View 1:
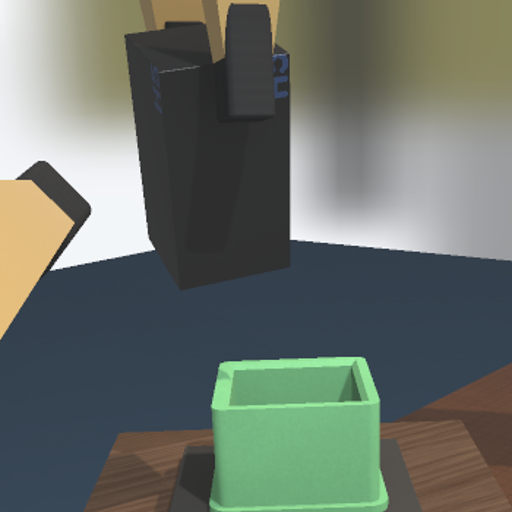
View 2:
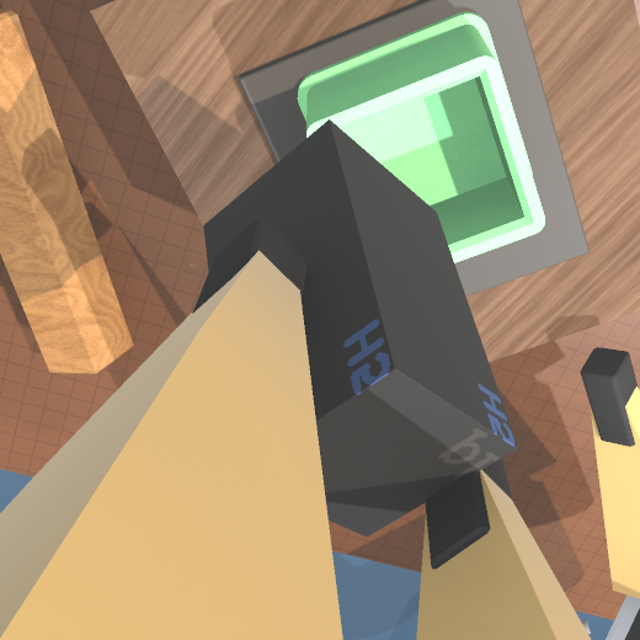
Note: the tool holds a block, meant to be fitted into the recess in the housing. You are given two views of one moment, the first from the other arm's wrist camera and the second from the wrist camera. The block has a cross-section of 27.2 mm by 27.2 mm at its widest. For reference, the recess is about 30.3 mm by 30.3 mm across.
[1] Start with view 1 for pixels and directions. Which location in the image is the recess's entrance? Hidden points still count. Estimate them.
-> (293, 381)
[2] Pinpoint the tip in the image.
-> (217, 252)
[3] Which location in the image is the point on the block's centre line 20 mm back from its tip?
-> (212, 174)
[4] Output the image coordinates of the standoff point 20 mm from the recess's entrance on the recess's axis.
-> (291, 299)
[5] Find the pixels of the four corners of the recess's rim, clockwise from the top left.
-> (233, 365), (351, 360), (362, 399), (228, 404)
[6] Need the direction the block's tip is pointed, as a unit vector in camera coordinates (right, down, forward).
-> [0.02, 0.77, 0.64]
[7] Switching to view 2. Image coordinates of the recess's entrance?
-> (429, 180)
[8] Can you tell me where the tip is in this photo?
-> (322, 218)
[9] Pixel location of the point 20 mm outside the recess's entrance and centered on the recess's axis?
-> (441, 223)
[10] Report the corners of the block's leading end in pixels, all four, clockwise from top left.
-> (203, 224), (329, 118), (436, 211), (317, 300)
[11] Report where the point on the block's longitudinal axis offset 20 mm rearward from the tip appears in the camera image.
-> (342, 306)
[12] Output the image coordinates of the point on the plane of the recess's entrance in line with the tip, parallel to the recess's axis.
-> (321, 154)
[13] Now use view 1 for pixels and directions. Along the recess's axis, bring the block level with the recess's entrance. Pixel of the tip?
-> (224, 368)
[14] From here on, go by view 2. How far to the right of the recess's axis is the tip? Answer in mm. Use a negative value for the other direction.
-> -19.7
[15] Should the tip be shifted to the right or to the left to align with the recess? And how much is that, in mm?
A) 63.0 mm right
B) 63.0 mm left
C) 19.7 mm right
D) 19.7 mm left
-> C
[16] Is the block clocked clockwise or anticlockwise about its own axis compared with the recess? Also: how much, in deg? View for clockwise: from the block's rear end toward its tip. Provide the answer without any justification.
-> 21 deg anticlockwise
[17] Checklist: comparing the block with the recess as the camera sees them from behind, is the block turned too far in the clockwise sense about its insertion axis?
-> No
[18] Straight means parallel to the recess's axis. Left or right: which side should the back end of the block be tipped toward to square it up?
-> Left
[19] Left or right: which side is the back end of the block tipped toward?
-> Right
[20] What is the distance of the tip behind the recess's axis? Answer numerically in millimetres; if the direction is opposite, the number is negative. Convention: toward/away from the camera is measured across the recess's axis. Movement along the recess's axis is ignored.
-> -8.6
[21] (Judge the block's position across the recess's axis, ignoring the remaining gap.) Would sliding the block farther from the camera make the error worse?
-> No
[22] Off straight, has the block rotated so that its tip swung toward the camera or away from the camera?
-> Toward the camera
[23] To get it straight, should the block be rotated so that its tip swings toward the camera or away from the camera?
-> Away from the camera
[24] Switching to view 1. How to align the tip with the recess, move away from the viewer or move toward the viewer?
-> Toward
